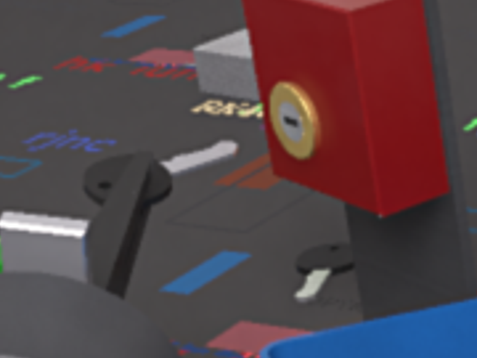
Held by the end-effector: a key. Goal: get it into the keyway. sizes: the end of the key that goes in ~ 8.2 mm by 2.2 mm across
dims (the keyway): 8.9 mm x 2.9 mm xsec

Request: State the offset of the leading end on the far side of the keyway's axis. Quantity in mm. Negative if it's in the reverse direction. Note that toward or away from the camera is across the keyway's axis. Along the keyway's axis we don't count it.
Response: +1
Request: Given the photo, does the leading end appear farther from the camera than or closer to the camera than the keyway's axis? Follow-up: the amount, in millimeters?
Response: 1 mm farther
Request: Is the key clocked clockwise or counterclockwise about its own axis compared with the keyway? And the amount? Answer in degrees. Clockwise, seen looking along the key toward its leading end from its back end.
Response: Unclear from this view: somewhere between 26° clockwise and 25° counterclockwise. I'd look again from closer, or from another side.
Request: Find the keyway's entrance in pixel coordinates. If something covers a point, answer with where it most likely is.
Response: (291, 121)
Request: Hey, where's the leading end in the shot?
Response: (235, 146)
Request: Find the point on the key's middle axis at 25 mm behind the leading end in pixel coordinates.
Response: (168, 168)
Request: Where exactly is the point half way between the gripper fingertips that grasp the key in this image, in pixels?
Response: (147, 169)
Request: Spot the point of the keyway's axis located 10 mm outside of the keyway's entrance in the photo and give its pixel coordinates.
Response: (265, 130)
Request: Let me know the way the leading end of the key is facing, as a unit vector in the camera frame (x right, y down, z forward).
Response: [0.71, -0.32, 0.63]
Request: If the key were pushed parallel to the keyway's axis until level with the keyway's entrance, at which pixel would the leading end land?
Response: (292, 127)
